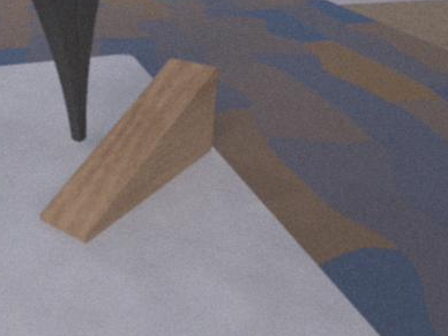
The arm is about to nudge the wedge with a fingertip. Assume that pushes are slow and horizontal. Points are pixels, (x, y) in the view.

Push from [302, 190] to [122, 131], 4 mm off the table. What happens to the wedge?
It slides, and turns counterclockwise by about 50° (seen from above).
